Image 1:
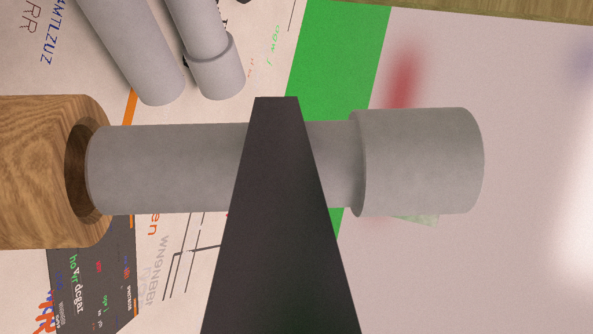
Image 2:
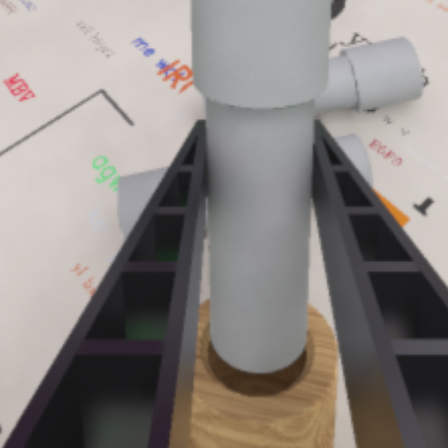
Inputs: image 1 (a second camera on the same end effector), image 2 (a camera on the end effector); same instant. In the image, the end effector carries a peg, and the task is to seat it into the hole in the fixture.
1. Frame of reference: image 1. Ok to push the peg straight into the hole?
Yes. It's lined up and straight, so push it straight in.
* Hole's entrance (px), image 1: (91,170)
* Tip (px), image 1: (102,170)
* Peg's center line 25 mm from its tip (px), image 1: (195,168)
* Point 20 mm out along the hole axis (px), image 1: (166,168)
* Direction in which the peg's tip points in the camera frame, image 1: [-1.00, 0.03, -0.05]
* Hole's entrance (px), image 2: (256,344)
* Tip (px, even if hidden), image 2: (258,334)
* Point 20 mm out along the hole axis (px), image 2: (257,277)
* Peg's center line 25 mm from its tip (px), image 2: (259,249)
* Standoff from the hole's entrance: 3 mm
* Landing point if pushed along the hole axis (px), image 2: (258,344)
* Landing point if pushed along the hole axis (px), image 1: (91,171)
